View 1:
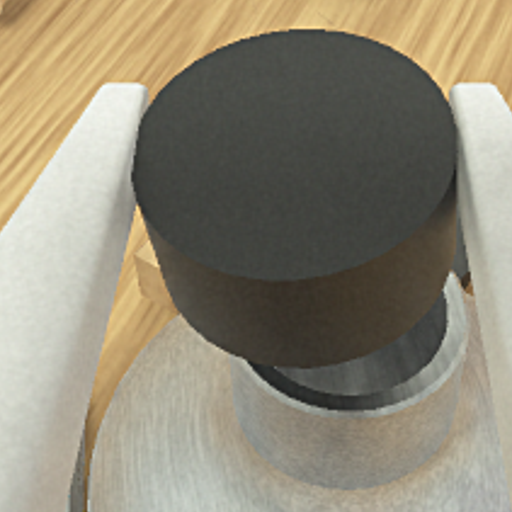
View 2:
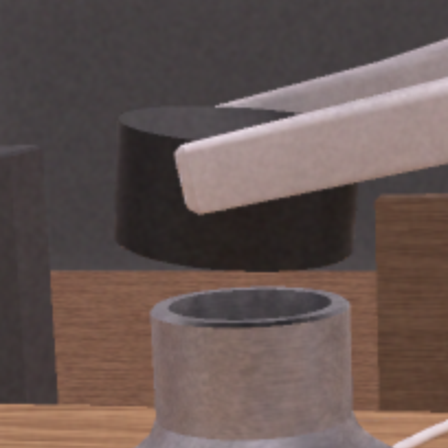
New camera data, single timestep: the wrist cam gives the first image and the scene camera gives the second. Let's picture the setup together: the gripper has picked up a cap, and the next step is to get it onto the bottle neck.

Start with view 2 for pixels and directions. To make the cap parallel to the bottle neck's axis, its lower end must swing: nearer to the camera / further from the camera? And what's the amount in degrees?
4 deg nearer
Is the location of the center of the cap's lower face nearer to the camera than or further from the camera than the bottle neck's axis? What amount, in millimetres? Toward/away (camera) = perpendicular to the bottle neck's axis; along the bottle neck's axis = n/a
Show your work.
View 2: lower end at [233, 243], bottle neck at [250, 303]
View 1: lower end at [307, 237], bottle neck at [348, 308]
Let g be the gap along the axis, d the offset away from view 2's camera, and s the offset to the right in view 2
s ≈ -2.2 mm
In view 2 it looks 9.5 mm out along the axis: 0.98 g + 0.19 d = 9.5
In view 1 it looks -5.4 mm across the axis (right is positive): 1.0 d - 0.08 s = -5.4
Solving: g = 10.8 mm, d = -5.6 mm
=> 5.6 mm nearer
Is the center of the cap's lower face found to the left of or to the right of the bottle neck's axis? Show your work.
Lower end at [233, 243], bottle neck at [250, 303]
Gap along the axis ≈ 10.7 mm
Pushed straight on, it lands at [236, 311]
Its miss has a component of 13.9 px to the left
Scale that way ≈ 6.35 px/mm
Offset = 13.9 / 6.35 = 2.2 mm
=> Left
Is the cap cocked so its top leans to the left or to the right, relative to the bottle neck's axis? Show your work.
Lower end at [233, 243]
10 mm back along its center line: [237, 179]
If it were straight, that would be at [231, 178]
The difference has a component of 6.2 px to the right
At about 6.54 px/mm, that's 6.2 / 6.54 = 0.9 mm
Its top leans asin(0.9 / 10) = 5° that way, so its lower end points to the left
=> Right
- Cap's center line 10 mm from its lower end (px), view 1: [299, 188]
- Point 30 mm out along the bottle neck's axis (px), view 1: [354, 144]
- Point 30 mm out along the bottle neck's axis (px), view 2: [242, 114]
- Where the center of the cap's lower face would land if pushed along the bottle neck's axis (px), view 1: [307, 290]
